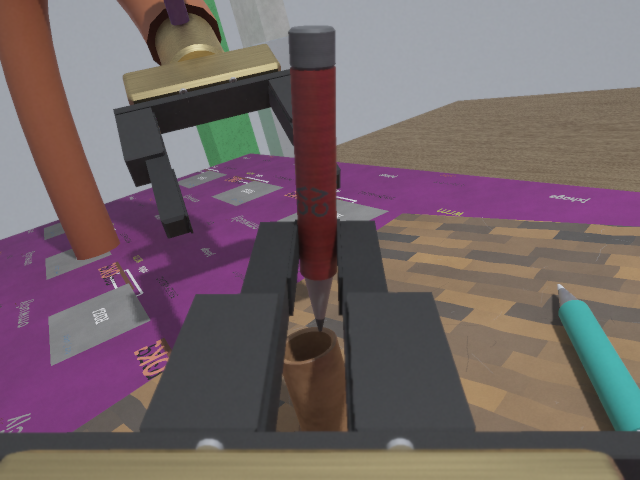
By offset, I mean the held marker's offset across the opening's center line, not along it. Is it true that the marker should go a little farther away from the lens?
Yes
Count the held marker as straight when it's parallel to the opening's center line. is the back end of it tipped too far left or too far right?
right
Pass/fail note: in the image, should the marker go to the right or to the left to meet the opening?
To the left
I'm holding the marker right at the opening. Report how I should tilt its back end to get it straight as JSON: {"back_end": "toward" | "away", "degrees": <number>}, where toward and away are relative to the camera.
{"back_end": "away", "degrees": 9.9}
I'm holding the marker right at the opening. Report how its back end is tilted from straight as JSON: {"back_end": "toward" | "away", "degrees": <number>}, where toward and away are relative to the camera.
{"back_end": "toward", "degrees": 9.9}
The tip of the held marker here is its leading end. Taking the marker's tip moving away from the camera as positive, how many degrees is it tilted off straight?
9.9°
